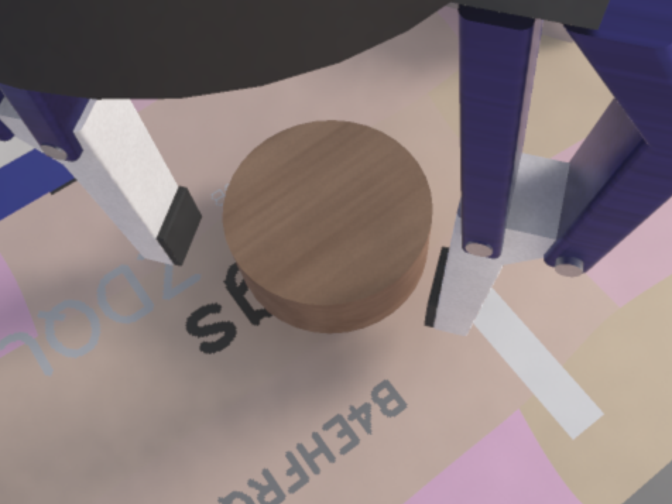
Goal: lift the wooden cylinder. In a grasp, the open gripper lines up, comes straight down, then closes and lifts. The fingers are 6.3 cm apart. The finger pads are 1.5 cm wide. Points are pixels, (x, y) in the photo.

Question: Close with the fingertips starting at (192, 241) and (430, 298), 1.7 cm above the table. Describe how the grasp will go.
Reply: It's held firmly, and lifts cleanly.
